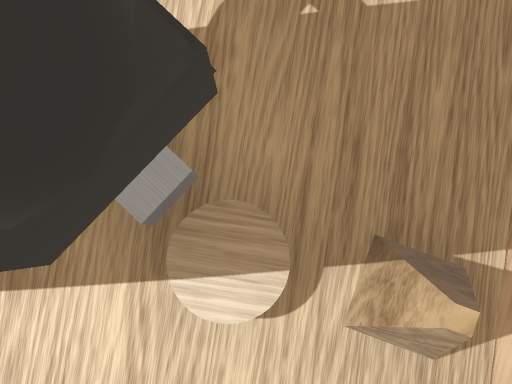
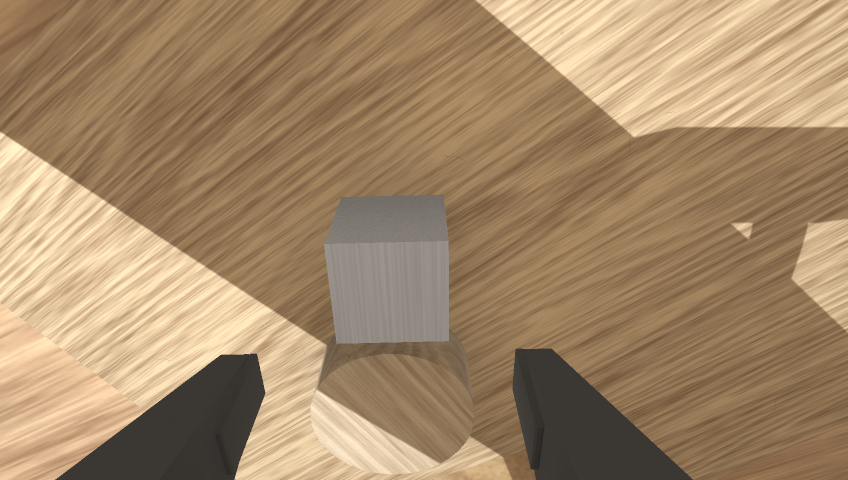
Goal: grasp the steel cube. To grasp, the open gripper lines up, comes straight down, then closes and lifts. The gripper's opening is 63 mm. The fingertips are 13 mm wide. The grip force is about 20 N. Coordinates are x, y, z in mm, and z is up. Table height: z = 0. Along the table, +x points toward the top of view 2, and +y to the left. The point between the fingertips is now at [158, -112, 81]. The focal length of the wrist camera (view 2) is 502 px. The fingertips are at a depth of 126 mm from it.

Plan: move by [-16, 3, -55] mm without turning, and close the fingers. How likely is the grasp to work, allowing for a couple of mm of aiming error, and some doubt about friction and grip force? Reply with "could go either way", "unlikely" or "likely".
likely

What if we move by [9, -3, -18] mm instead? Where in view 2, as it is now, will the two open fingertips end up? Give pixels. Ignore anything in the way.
[285, 302] and [514, 297]

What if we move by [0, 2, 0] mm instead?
[254, 373] and [506, 368]

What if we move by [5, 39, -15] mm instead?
[132, 319] and [363, 315]
